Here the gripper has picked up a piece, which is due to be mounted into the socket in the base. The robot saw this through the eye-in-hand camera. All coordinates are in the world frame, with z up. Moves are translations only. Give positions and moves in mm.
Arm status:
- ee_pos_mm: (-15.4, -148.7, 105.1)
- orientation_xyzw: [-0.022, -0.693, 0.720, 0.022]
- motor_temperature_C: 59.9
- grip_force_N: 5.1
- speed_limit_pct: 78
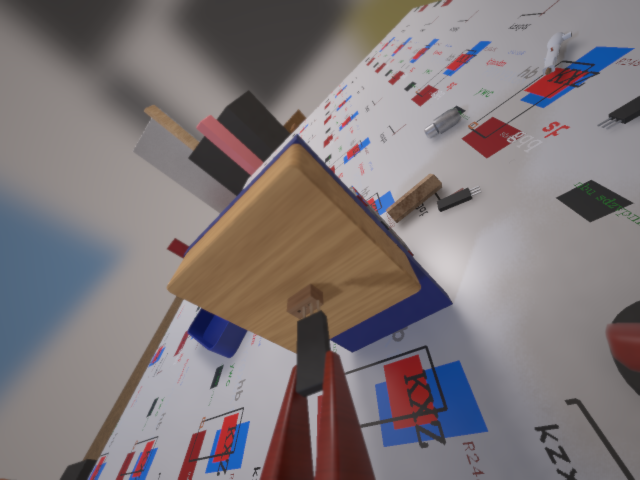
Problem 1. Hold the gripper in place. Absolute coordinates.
(-15.4, -148.7, 105.1)
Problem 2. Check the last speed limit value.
78%
